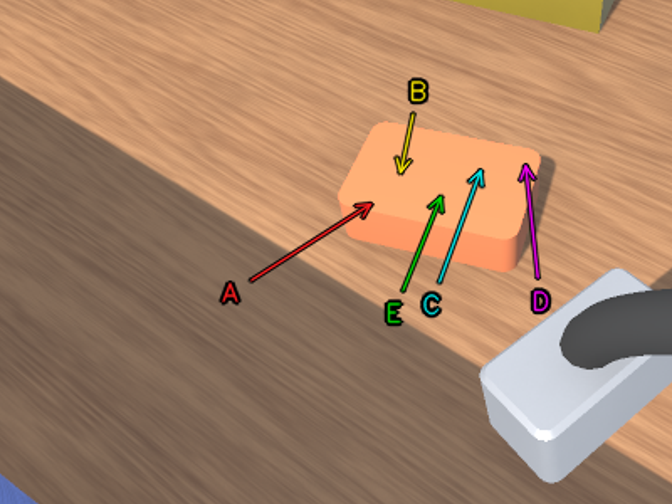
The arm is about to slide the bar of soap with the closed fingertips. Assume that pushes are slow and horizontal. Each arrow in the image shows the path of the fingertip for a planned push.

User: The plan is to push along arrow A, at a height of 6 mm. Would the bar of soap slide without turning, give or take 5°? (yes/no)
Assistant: no
